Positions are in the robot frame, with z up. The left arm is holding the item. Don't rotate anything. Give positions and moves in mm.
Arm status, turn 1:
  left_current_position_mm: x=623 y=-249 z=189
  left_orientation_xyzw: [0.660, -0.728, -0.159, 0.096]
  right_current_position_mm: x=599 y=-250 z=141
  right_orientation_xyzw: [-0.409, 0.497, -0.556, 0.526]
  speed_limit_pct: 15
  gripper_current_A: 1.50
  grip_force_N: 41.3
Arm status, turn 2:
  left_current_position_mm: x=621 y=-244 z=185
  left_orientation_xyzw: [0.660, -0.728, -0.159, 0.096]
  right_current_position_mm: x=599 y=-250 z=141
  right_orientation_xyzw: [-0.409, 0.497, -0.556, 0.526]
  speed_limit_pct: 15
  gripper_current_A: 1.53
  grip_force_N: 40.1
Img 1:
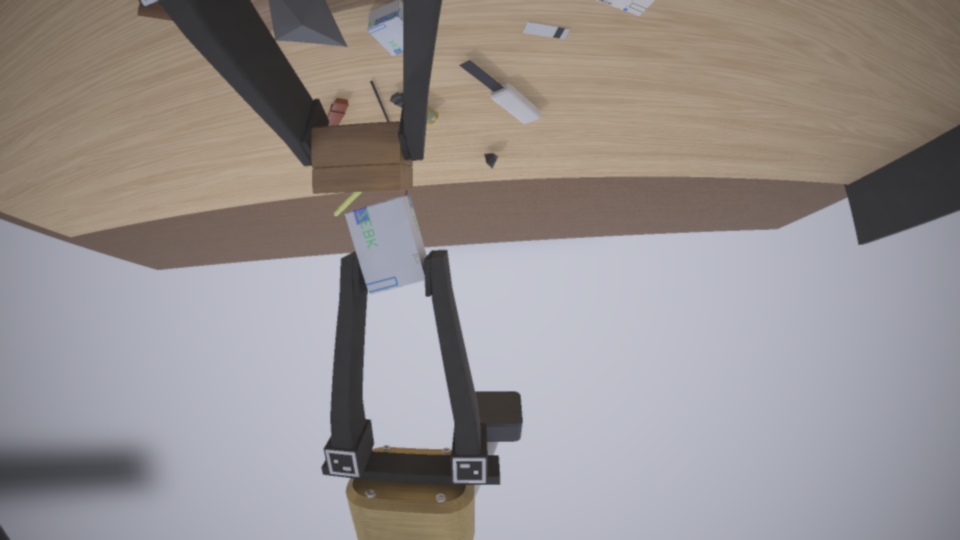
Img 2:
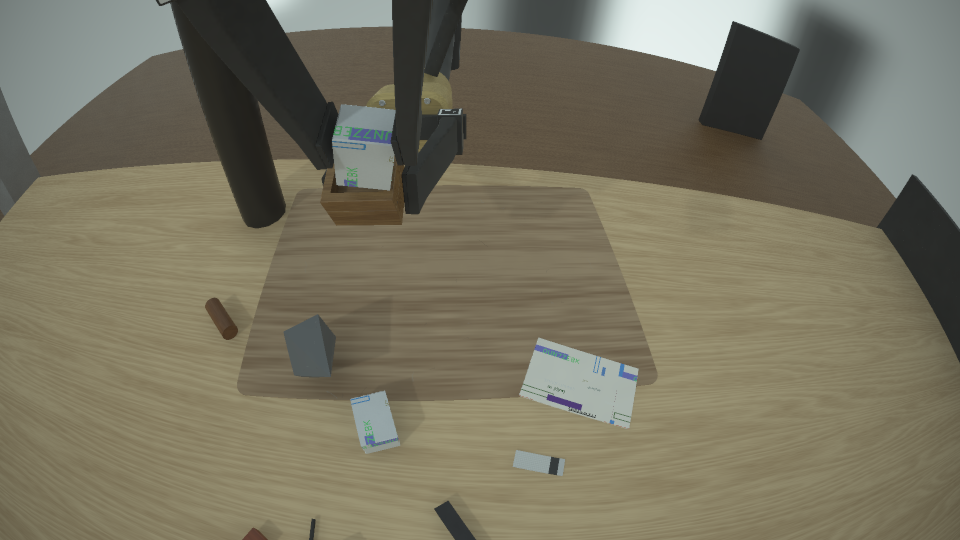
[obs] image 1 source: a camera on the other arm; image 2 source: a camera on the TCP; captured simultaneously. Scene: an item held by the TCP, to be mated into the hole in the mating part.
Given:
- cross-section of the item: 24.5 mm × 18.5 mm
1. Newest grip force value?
40.1 N
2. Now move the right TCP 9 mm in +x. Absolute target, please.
x=608 y=-250 z=141
